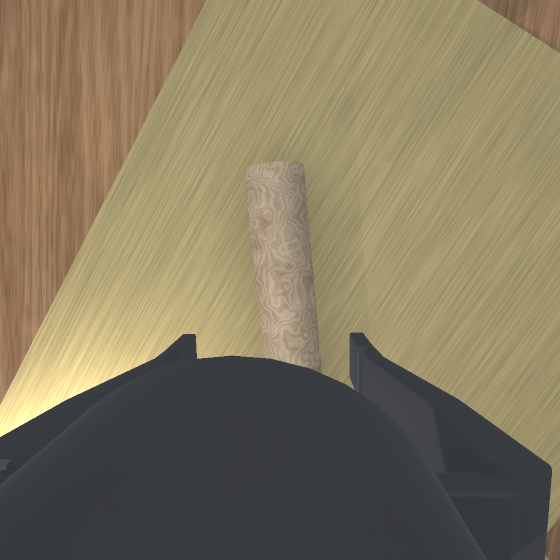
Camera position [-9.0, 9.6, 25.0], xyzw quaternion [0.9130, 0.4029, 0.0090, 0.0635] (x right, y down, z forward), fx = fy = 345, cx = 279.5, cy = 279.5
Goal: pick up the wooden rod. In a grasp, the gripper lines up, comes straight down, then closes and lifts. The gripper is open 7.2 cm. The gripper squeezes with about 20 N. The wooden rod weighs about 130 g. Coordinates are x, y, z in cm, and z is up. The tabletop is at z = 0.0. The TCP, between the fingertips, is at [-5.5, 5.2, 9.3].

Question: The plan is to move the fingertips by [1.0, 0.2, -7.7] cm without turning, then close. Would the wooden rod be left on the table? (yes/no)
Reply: no

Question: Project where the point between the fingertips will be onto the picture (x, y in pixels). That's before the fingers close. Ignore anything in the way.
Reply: [291, 326]

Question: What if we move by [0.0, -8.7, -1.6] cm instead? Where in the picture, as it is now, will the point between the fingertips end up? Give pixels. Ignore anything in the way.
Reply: [157, 447]

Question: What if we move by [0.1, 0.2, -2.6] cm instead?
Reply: [279, 339]

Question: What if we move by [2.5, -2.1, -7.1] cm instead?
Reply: [280, 366]

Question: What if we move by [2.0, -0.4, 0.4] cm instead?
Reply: [296, 395]

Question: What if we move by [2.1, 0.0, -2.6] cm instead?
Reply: [300, 366]

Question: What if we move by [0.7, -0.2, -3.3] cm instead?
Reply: [282, 347]

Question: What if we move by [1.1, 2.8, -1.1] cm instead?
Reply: [330, 327]

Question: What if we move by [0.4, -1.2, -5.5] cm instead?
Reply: [267, 342]
